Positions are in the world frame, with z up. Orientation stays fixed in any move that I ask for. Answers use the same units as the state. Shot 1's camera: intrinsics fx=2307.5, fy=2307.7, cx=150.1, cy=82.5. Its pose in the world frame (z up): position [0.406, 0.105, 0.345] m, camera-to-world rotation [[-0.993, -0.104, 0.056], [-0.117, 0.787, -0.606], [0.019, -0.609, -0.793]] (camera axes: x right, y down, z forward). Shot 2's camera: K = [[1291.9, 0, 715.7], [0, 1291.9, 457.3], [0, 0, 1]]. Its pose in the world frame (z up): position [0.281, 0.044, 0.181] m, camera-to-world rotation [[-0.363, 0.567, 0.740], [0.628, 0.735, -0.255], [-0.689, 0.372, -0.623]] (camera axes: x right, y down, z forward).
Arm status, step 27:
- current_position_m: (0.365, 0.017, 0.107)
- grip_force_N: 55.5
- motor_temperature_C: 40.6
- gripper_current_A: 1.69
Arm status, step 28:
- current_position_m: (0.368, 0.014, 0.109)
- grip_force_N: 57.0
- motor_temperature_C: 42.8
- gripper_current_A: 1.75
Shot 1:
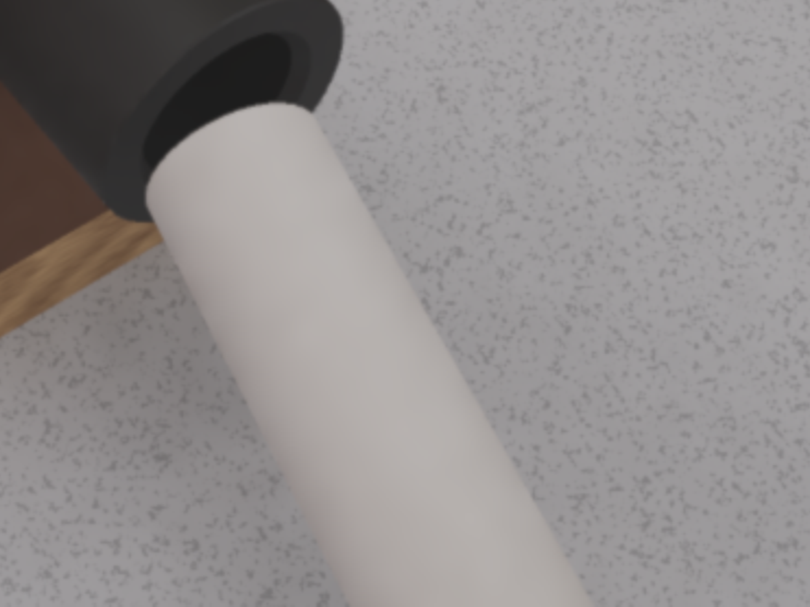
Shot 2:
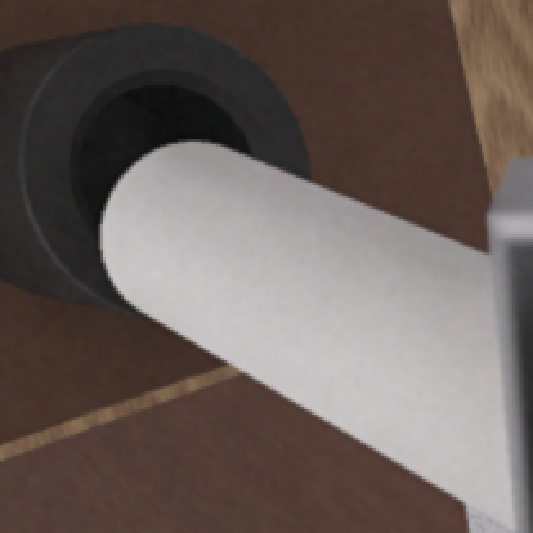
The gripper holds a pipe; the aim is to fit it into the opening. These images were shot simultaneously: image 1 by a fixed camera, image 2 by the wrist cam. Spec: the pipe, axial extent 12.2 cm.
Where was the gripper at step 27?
(0.365, 0.017, 0.107)
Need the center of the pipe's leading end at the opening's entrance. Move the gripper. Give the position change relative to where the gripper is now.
(0.002, -0.011, -0.004)
